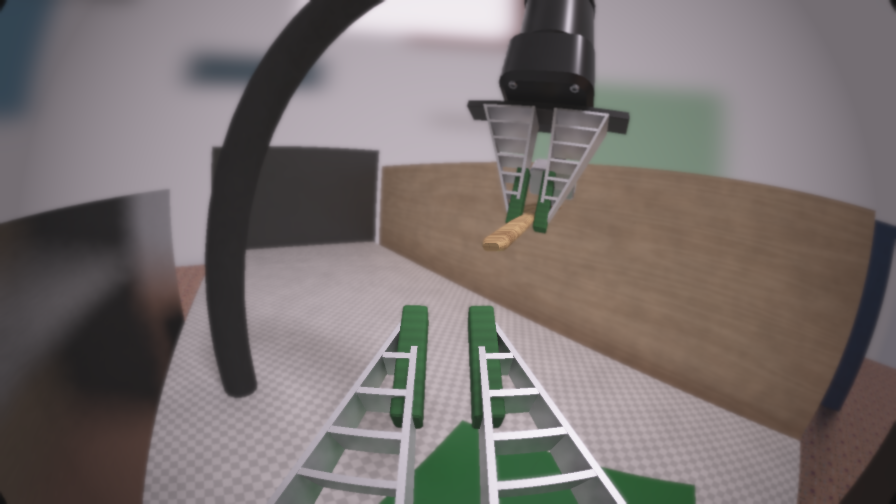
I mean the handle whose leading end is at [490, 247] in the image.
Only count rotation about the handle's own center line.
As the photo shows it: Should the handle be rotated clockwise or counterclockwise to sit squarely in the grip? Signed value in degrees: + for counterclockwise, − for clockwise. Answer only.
-11
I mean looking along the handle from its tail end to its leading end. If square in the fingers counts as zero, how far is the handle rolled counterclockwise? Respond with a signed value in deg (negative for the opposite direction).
-11
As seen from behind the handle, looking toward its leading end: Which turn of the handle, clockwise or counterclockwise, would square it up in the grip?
counterclockwise
